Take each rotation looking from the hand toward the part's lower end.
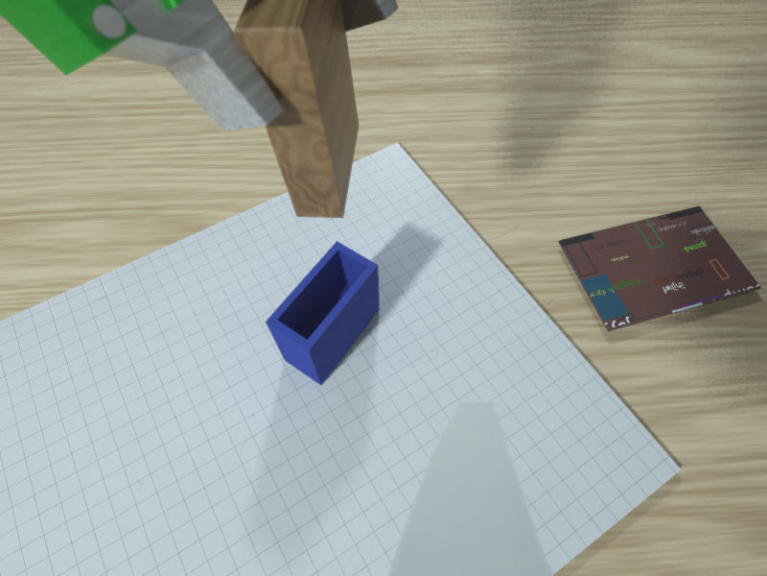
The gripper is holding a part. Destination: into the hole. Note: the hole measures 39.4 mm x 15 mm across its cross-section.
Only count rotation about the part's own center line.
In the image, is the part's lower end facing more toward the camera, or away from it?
away
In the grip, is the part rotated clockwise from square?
no
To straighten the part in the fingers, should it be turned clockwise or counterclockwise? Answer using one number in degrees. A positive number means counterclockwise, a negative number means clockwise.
-29
